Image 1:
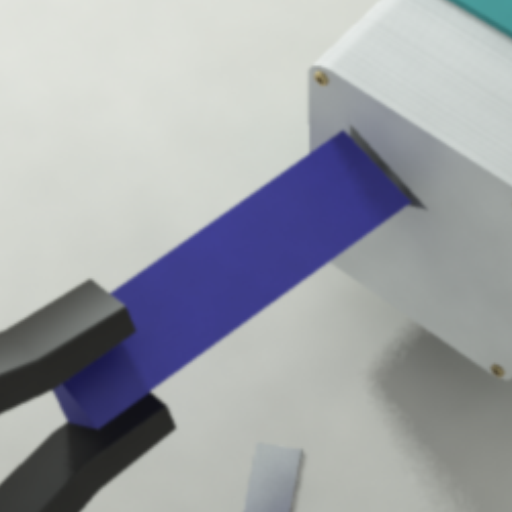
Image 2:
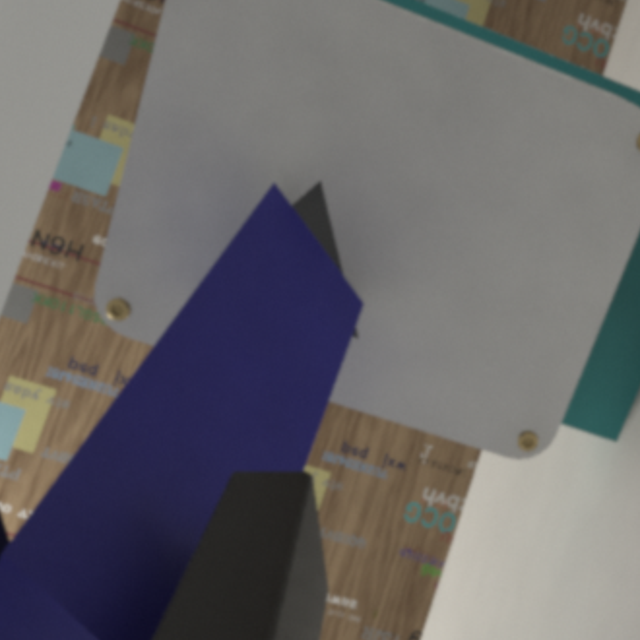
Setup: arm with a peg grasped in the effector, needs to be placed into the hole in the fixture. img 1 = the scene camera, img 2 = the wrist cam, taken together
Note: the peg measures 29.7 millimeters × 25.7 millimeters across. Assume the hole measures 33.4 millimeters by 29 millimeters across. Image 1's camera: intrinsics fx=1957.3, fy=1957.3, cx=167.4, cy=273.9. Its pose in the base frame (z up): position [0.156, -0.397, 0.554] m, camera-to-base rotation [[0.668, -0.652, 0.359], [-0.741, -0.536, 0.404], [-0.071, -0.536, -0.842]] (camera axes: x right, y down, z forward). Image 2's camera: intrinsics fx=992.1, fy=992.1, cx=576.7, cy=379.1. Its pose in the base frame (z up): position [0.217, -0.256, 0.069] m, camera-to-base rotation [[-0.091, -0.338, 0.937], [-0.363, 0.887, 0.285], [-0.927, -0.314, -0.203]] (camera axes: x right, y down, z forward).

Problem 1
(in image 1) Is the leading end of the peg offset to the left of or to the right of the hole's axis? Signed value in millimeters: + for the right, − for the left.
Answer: 0
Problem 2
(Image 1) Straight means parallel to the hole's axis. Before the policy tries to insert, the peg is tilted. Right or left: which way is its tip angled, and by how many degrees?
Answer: Right, 9 degrees
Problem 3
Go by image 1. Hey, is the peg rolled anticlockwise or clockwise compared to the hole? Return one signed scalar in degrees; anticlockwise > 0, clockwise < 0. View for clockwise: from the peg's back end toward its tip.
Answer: 21
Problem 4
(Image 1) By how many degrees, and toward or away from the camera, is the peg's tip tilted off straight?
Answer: 4 degrees, toward the camera.
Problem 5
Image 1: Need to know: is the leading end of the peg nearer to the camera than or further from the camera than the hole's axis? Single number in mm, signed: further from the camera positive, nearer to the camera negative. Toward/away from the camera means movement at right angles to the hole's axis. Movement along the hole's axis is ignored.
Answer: -2
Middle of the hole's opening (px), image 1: [375, 175]
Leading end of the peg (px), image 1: [373, 179]
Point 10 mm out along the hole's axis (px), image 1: [353, 197]
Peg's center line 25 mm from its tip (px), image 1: [307, 227]
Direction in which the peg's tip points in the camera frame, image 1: [0.79, -0.55, 0.28]
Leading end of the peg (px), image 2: [285, 264]
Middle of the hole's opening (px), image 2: [293, 269]
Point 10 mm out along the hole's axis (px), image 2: [284, 281]
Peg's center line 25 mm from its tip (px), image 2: [254, 319]
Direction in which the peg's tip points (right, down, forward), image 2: [-0.03, -0.49, 0.87]
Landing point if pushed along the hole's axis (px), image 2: [287, 262]
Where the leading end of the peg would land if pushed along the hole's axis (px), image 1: [378, 174]
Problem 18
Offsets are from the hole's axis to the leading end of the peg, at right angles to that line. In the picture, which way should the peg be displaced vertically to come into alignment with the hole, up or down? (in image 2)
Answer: Down
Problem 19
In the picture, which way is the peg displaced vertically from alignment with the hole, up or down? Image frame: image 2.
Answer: Up
